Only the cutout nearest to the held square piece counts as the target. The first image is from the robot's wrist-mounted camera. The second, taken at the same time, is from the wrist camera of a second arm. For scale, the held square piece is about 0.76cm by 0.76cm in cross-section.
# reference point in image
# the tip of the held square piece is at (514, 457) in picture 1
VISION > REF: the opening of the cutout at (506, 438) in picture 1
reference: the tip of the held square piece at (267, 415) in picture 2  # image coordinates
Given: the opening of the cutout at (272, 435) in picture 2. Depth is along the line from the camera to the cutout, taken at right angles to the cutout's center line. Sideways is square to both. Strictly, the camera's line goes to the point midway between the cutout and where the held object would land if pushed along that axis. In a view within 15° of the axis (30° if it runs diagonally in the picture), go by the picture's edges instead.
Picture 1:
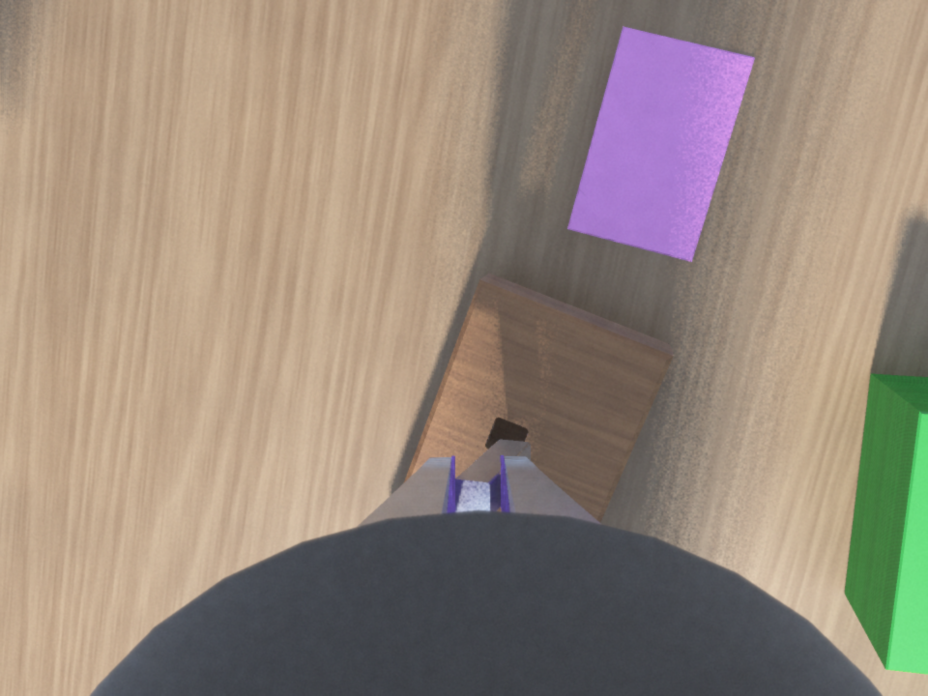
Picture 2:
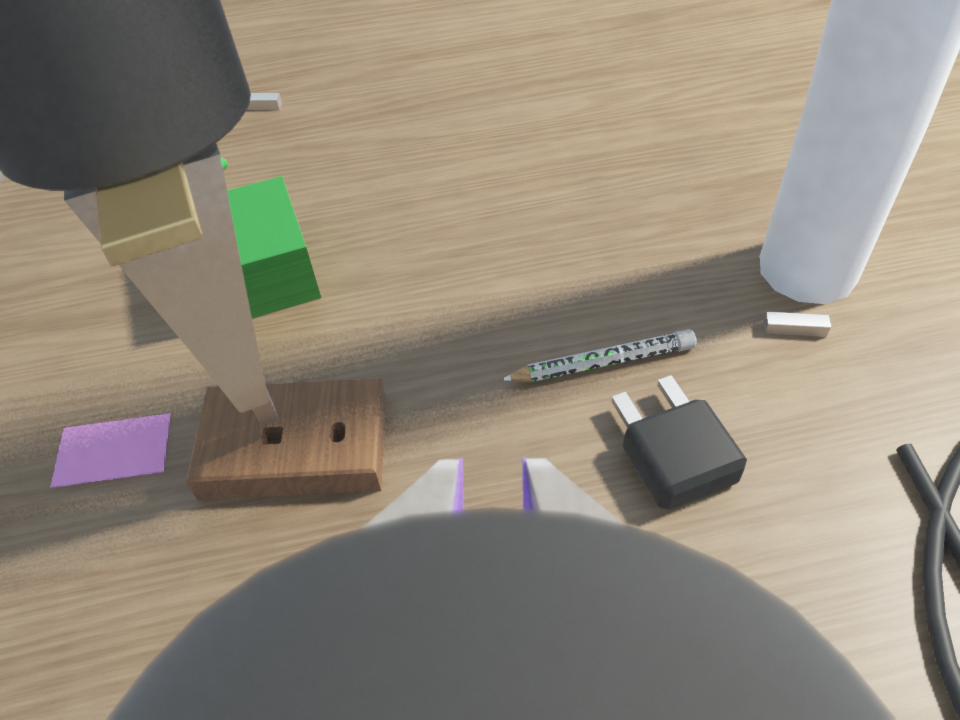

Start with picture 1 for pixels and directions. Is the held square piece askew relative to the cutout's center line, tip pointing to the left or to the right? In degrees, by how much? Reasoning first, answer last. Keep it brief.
Tip at (514, 457)
20 mm back along its center line: (484, 486)
If it were straight, that would be at (502, 487)
The difference has a component of 17.0 px to the left
At about 4.97 px/mm, that's 17.0 / 4.97 = 3.4 mm
Its tail end leans asin(3.4 / 20) = 10° that way, so its tip points to the right
Final answer: 10° right
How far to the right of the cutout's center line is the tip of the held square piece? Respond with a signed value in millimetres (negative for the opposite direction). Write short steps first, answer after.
Tip at (514, 457), cutout at (506, 438)
Gap along the axis ≈ 9.9 mm
Pushed straight in, it lands at (519, 444)
Its miss has a component of 14.0 px to the right
Scale that way ≈ 4.28 px/mm
Offset = 14.0 / 4.28 = 3.3 mm
Final answer: +3.3
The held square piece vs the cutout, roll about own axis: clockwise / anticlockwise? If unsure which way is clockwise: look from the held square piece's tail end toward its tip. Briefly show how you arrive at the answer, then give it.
Across its tip, its midline runs from (498, 455) to (530, 458)
Matched to the cutout, that would run from (499, 449) to (529, 464)
So it's rolled about 21° anticlockwise
Final answer: Anticlockwise
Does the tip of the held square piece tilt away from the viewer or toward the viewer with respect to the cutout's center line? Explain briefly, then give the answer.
Tip at (514, 457)
20 mm back along its center line: (484, 486)
If it were straight, that would be at (502, 487)
The difference has a component of 7.8 px away from the viewer
At about 4.66 px/mm, that's 7.8 / 4.66 = 1.7 mm
Its tail end leans asin(1.7 / 20) = 5° that way, so its tip points toward the viewer
Final answer: Toward
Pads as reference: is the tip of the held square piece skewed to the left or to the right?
Right
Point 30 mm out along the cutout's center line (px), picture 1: (487, 480)
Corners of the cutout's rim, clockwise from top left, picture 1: (496, 415), (529, 429), (516, 460), (484, 447)
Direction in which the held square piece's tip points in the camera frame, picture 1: [0.36, -0.19, 0.91]
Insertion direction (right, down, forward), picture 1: [0.17, -0.18, 0.97]
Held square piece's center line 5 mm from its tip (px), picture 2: (264, 410)
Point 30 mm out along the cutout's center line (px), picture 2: (252, 393)
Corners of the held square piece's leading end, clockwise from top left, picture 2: (255, 410), (273, 404), (279, 420), (260, 426)
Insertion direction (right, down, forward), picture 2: [0.05, 0.61, 0.79]
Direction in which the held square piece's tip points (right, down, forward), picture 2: [-0.04, 0.47, 0.88]
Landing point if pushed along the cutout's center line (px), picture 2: (273, 428)
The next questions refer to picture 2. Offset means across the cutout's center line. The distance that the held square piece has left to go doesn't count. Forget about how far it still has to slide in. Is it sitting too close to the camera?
No
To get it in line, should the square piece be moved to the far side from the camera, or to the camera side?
To the camera side, 2.9 mm.
